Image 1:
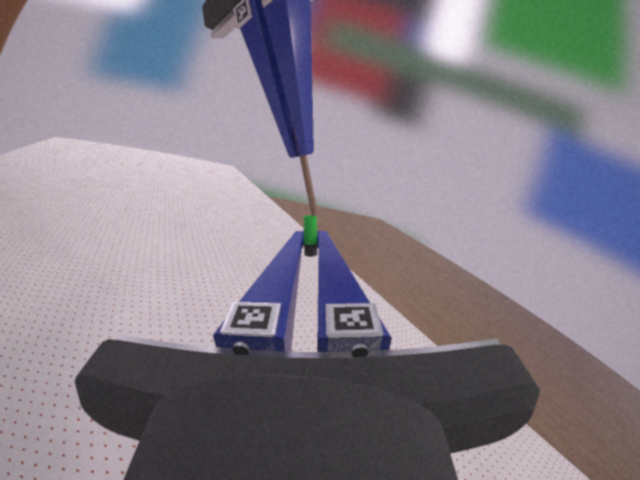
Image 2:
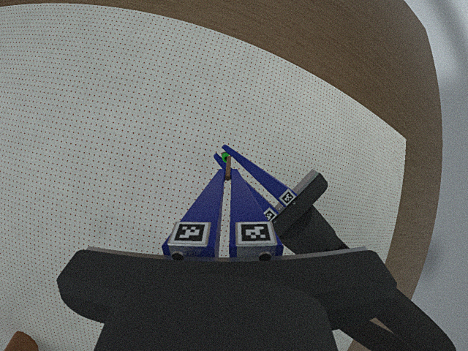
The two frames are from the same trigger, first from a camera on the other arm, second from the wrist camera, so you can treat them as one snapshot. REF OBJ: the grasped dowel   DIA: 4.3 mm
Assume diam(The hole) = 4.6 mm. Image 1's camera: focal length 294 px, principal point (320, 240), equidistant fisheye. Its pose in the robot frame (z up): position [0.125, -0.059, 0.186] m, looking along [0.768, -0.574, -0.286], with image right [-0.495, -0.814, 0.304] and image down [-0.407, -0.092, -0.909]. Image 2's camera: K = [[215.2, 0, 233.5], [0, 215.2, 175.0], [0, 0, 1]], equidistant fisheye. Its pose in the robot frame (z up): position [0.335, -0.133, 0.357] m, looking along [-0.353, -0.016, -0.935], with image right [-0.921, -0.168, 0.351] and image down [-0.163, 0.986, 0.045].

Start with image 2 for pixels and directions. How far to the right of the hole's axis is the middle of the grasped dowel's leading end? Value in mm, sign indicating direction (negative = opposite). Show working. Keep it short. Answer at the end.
Tip at (229, 157), hole at (226, 158)
Gap along the axis ≈ 1.0 mm
Pushed straight in, it lands at (229, 157)
Its miss has a component of 2.4 px right
Scale that way ≈ 0.97 px/mm
Offset = 2.4 / 0.97 = 2.5 mm
Answer: 2.5
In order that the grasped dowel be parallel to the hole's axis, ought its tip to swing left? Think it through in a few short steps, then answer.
Tip at (229, 157)
50 mm back along its center line: (227, 177)
If it were straight, that would be at (234, 168)
The difference has a component of 7.0 px left
At about 1.24 px/mm, that's 7.0 / 1.24 = 5.6 mm
Its tail end leans asin(5.6 / 50) = 6° that way, so its tip points right
Answer: yes
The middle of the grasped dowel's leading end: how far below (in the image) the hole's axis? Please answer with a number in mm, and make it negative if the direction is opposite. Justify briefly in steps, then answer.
Tip at (229, 157), hole at (226, 158)
Gap along the axis ≈ 1.0 mm
Pushed straight in, it lands at (229, 157)
Its miss has a component of 1.4 px toward the top of the picture
Scale that way ≈ 0.96 px/mm
Offset = 1.4 / 0.96 = 1.5 mm
Answer: -1.5
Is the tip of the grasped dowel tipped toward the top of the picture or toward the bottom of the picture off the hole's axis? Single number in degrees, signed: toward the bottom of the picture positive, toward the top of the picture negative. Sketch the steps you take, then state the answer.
Tip at (229, 157)
50 mm back along its center line: (227, 177)
If it were straight, that would be at (234, 168)
The difference has a component of 8.9 px toward the bottom of the picture
At about 1.21 px/mm, that's 8.9 / 1.21 = 7.4 mm
Its tail end leans asin(7.4 / 50) = 9° that way, so its tip points toward the top of the picture
Answer: -9
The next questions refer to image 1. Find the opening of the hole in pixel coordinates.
(310, 216)
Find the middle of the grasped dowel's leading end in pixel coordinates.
(314, 214)
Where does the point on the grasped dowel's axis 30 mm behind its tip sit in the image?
(304, 164)
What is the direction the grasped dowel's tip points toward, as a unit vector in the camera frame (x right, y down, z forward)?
[0.19, 0.94, 0.28]
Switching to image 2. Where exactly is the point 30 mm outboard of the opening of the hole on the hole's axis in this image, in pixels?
(229, 164)
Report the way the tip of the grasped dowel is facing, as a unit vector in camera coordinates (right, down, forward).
[0.00, -0.39, 0.92]
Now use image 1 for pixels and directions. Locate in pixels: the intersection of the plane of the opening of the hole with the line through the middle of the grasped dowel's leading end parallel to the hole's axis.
(314, 216)
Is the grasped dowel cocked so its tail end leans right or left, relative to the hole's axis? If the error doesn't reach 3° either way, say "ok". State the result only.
left
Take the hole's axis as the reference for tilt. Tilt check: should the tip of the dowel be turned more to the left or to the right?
left
